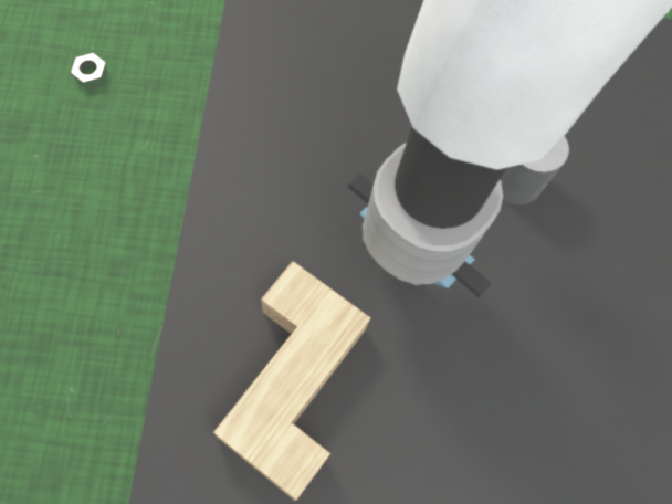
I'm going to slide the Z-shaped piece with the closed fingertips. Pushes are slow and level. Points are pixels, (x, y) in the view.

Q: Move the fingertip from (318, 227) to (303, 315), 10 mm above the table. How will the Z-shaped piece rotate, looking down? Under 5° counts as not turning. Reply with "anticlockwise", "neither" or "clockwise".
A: neither
